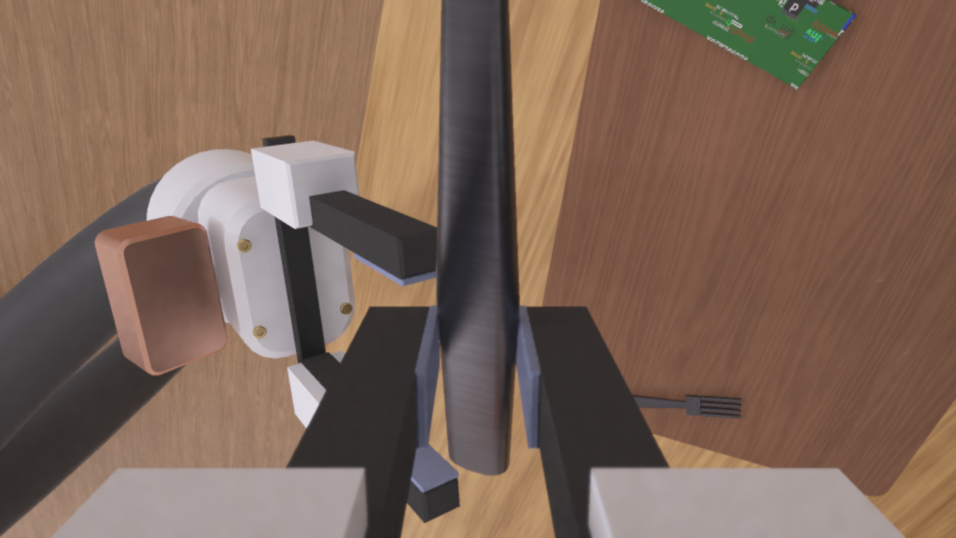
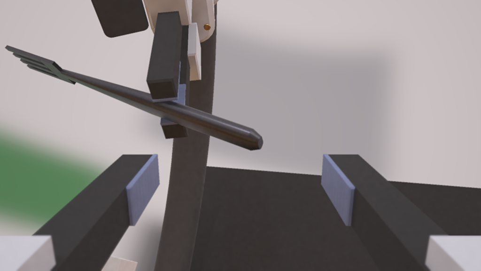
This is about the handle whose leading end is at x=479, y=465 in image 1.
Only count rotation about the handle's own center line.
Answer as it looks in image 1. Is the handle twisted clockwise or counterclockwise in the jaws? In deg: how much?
17° clockwise

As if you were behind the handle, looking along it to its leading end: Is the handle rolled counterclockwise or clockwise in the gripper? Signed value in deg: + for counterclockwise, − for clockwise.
-17

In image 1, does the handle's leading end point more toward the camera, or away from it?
Away

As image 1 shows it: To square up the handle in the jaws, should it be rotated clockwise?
No

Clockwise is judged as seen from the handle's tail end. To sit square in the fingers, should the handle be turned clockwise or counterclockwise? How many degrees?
17° counterclockwise
